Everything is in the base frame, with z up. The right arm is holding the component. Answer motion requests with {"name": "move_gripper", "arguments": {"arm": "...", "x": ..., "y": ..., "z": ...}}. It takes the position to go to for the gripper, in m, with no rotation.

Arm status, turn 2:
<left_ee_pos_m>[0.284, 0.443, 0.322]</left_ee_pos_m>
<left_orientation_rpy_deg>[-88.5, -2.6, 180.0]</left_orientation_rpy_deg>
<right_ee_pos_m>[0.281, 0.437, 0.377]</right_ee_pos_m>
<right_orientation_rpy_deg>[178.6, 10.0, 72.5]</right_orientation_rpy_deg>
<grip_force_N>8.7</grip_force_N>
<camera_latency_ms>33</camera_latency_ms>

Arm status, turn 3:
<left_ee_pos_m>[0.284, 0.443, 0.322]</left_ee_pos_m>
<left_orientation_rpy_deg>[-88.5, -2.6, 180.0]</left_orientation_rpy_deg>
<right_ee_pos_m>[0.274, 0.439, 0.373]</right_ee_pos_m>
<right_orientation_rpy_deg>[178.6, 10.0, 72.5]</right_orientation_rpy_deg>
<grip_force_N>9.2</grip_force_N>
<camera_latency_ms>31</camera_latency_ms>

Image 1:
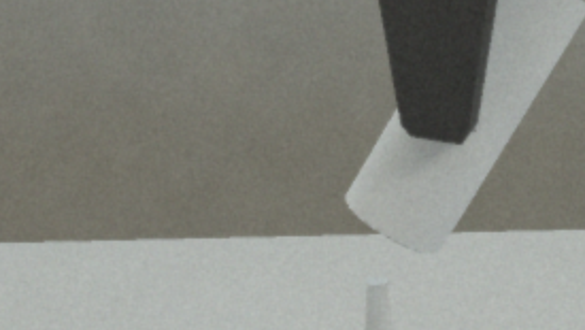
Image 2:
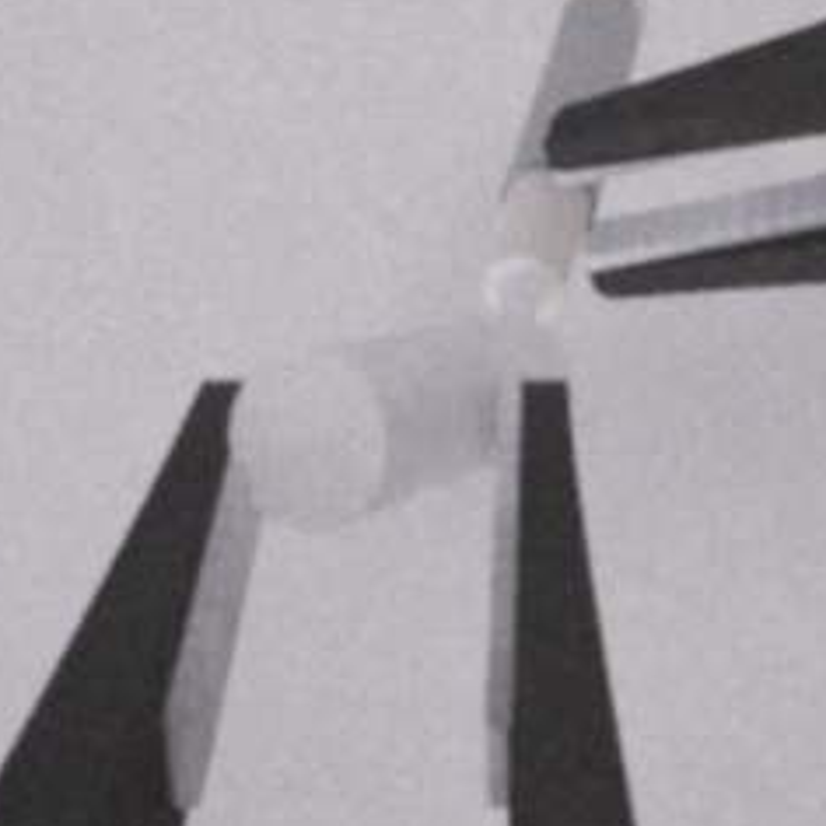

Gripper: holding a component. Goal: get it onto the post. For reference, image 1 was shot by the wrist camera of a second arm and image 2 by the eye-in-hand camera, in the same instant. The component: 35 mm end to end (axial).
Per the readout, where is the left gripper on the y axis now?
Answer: 0.443 m
